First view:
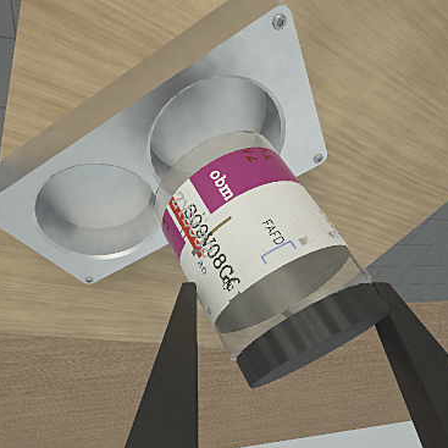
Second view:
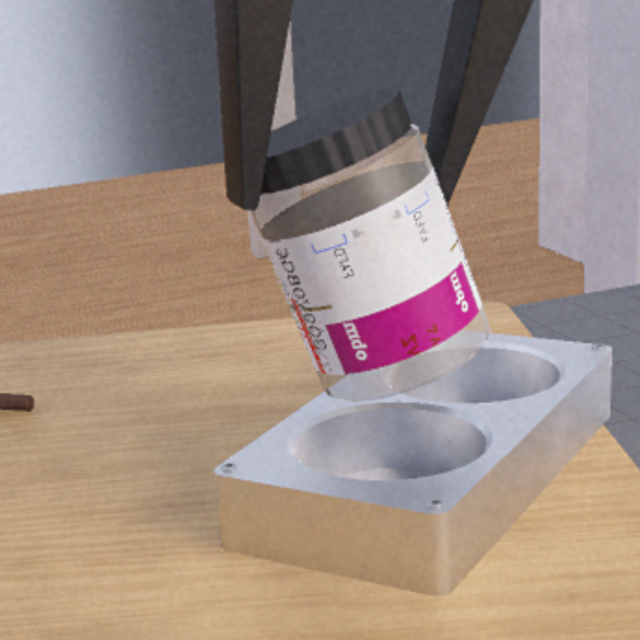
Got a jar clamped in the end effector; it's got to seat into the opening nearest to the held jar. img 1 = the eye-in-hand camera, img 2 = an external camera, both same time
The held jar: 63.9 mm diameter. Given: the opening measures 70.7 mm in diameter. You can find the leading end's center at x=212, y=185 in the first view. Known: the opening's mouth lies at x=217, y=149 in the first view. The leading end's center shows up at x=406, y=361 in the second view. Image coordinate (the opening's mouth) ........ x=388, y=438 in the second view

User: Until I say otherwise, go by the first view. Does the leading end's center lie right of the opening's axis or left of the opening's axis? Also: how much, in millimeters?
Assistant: 8.3 mm left
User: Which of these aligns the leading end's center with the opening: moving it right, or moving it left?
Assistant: Right
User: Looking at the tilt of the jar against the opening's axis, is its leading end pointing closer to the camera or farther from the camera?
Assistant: Closer
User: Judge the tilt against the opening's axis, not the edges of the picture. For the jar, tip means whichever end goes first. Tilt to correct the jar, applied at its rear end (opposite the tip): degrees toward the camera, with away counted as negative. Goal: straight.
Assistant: 14°
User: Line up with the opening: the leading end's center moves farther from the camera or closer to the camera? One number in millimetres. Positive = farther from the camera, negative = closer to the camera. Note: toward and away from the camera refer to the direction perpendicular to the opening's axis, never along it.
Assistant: 3.3
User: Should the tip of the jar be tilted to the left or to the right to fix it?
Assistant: The tip should be tilted to the right.
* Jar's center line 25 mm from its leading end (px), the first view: x=237, y=224
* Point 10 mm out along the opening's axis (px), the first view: x=221, y=160
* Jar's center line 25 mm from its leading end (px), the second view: x=383, y=299
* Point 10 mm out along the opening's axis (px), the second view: x=387, y=413
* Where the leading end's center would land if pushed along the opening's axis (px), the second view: x=409, y=432
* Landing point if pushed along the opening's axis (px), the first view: x=200, y=150
